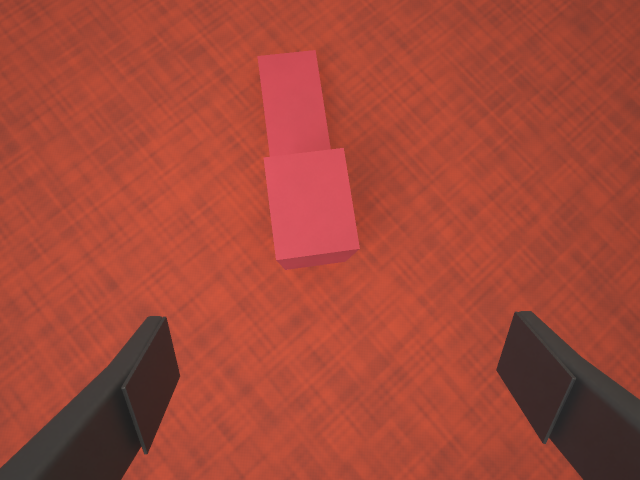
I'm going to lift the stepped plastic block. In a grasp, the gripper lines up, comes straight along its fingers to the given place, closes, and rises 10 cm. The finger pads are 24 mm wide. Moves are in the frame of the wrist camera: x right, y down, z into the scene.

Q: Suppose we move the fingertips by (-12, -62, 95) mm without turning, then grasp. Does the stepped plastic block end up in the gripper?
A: Yes.
